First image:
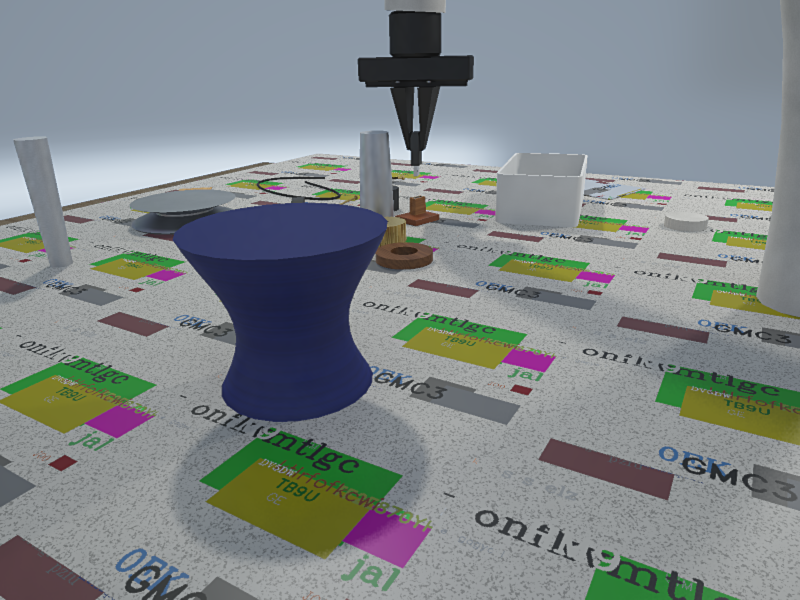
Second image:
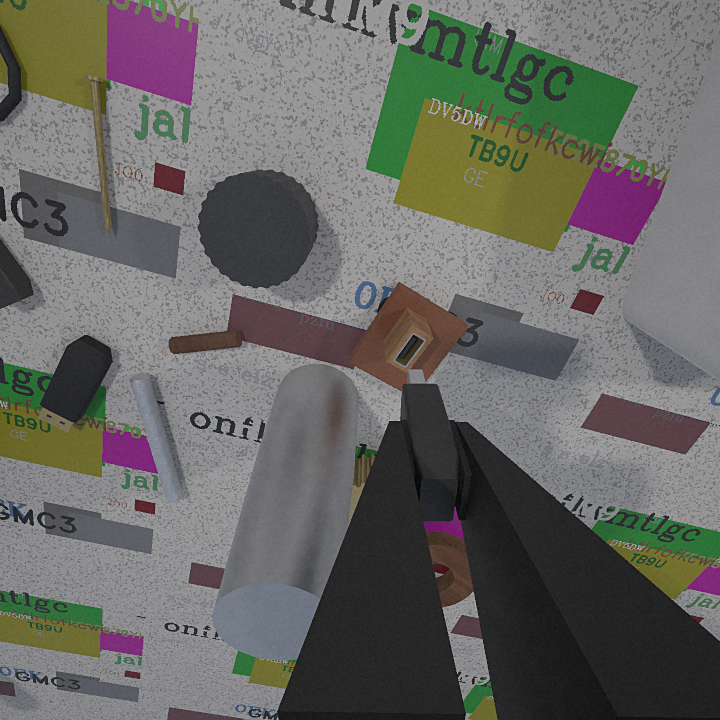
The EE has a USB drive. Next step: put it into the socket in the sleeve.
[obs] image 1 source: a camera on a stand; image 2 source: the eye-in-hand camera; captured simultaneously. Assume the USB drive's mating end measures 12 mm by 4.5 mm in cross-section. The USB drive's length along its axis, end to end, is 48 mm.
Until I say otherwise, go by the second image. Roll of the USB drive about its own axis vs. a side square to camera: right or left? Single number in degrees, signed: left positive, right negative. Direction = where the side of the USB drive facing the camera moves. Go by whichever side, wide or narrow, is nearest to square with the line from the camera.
-13

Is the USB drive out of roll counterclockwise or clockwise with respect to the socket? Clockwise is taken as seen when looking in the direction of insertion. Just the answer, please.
counterclockwise

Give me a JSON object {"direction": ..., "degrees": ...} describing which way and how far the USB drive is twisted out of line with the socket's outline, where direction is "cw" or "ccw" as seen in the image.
{"direction": "ccw", "degrees": 31}

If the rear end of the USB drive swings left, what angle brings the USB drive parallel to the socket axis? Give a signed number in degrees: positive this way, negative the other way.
0

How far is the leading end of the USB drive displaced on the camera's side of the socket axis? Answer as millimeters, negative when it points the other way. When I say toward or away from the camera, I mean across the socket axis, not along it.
-0.3

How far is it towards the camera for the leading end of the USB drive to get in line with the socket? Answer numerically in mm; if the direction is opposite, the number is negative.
0.3
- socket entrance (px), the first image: (417, 197)
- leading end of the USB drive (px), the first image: (416, 175)
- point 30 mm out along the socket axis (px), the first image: (417, 171)
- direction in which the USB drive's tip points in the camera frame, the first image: [0.02, 0.92, 0.38]
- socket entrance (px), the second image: (409, 350)
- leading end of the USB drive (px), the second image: (414, 386)
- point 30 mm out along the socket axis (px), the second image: (418, 392)
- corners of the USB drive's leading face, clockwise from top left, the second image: (407, 369), (422, 369), (420, 402), (405, 402)
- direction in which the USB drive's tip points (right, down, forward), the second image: [0.01, -0.45, 0.89]
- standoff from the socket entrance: 25.2 mm
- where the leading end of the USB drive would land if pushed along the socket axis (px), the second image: (407, 351)
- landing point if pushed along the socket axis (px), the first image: (416, 197)
